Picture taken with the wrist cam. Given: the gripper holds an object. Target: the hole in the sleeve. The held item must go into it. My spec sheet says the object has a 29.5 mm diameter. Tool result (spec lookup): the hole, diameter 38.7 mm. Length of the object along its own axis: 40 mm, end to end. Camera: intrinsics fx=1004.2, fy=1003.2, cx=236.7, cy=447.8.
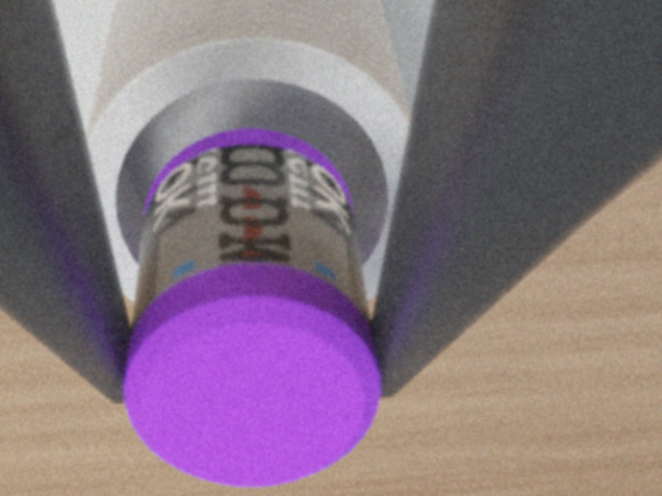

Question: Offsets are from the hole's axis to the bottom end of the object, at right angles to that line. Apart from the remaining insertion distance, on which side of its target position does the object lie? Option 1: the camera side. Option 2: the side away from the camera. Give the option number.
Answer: 2
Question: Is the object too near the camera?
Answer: No
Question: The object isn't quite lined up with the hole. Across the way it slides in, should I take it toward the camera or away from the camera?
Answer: toward
